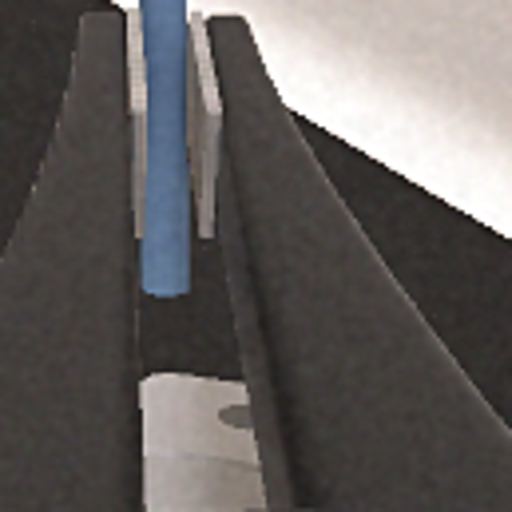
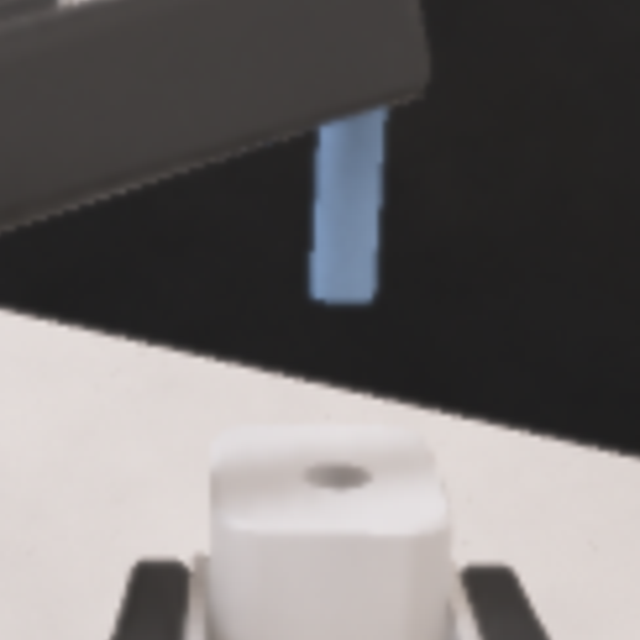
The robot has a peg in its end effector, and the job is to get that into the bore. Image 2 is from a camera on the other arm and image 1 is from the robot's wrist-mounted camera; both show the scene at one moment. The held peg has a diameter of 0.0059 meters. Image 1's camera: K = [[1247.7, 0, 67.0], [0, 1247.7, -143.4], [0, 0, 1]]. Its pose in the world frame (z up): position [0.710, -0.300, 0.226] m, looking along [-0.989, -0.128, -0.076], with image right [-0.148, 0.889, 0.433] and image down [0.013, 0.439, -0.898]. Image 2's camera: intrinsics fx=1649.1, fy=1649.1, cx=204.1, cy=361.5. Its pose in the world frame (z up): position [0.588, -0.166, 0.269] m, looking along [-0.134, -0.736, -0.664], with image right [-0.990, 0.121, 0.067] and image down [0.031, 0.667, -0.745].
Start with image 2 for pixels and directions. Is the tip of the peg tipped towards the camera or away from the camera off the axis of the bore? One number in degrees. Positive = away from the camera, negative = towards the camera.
-2.1

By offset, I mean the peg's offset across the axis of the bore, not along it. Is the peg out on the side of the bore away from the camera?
Yes

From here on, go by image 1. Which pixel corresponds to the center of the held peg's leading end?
[165, 287]

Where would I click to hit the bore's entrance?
[244, 417]

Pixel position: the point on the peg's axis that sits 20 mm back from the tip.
[163, 128]

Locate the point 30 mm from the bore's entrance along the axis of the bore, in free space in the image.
[249, 174]

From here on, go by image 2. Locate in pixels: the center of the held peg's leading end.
[342, 295]

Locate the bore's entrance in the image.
[336, 476]

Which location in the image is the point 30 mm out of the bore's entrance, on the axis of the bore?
[348, 152]

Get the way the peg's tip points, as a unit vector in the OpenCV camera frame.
[-0.03, 0.97, 0.26]

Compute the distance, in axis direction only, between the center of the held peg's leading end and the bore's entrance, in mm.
15

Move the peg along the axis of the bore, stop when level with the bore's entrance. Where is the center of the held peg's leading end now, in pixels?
[337, 438]

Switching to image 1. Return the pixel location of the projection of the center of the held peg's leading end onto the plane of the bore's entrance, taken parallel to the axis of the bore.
[163, 401]

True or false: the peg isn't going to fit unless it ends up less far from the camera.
True

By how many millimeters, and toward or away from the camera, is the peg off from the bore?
3 mm away from the camera.
